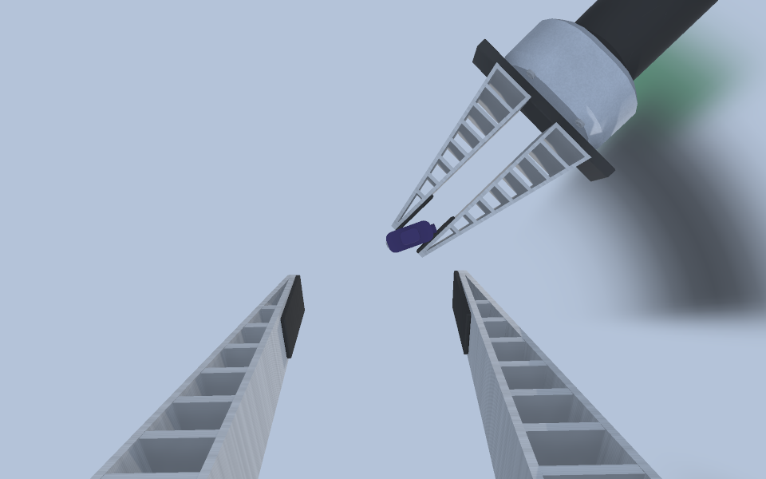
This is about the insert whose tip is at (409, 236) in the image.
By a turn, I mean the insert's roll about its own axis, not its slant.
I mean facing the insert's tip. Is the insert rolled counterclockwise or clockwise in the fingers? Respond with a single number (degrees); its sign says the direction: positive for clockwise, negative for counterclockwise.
24
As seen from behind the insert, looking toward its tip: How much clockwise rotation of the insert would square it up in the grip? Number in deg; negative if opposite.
24
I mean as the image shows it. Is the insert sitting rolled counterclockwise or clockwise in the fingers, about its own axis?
clockwise
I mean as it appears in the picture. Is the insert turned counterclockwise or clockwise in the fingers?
clockwise
